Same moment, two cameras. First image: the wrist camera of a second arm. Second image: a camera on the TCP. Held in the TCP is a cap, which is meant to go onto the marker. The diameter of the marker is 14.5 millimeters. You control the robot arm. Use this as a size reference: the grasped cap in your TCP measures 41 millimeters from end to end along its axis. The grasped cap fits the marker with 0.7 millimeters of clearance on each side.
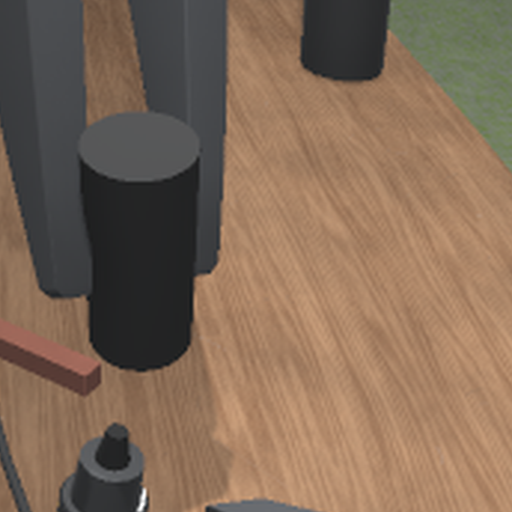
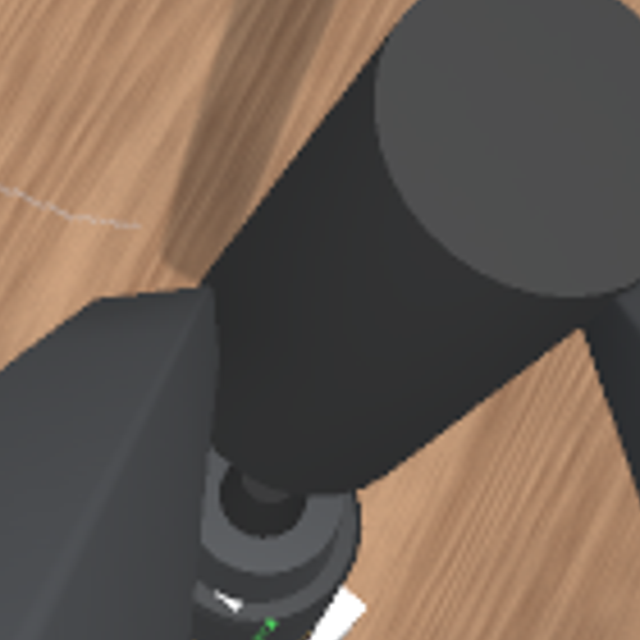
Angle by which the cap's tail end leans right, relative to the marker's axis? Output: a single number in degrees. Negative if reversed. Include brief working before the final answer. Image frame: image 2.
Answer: Leading end at (306, 365)
30 mm back along its center line: (466, 205)
If it were straight, that would be at (353, 221)
The difference has a component of 114.1 px right
At about 18.29 px/mm, that's 114.1 / 18.29 = 6.2 mm
Its tail end leans asin(6.2 / 30) = 12° that way, so its leading end points left
So: 12
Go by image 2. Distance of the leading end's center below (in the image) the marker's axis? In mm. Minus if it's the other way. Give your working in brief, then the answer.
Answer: Leading end at (306, 365), marker at (269, 475)
Gap along the axis ≈ 25.5 mm
Pushed straight on, it lands at (279, 450)
Its miss has a component of 25.8 px up in the image
Scale that way ≈ 12.47 px/mm
Offset = 25.8 / 12.47 = 2.1 mm
So: -2.1
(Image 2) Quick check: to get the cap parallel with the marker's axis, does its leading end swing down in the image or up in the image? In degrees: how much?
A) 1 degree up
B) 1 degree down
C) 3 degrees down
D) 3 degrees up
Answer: D
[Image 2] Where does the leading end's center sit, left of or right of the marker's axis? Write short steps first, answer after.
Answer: Leading end at (306, 365), marker at (269, 475)
Gap along the axis ≈ 25.5 mm
Pushed straight on, it lands at (279, 450)
Its miss has a component of 9.6 px right
Scale that way ≈ 12.77 px/mm
Offset = 9.6 / 12.77 = 0.8 mm
So: Right
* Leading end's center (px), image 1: (140, 334)
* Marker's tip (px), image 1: (117, 430)
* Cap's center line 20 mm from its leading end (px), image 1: (140, 249)
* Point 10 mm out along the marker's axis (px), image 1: (125, 392)
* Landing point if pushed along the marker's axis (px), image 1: (119, 438)
